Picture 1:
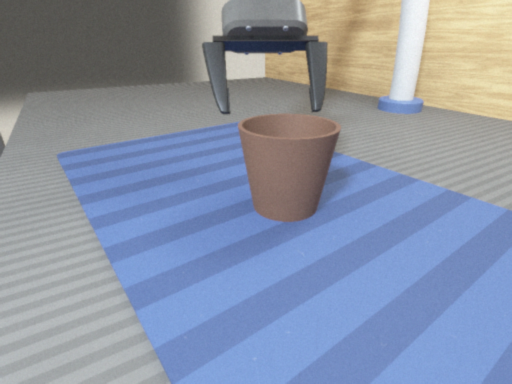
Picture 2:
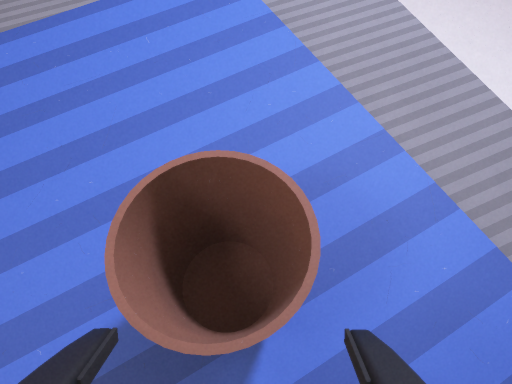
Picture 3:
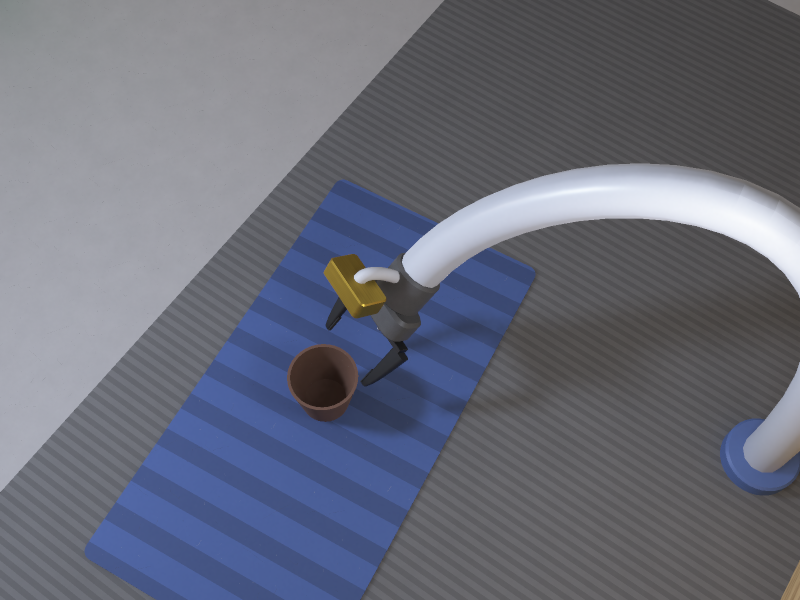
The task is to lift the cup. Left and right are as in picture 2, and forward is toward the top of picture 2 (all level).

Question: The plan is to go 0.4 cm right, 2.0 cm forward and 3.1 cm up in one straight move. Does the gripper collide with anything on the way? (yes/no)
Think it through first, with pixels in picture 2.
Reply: Path of the gripper's tip: (230, 334) to (238, 243)
Height above the table: 7.7 cm to 10.8 cm
Nothing is in the way.
Answer: no
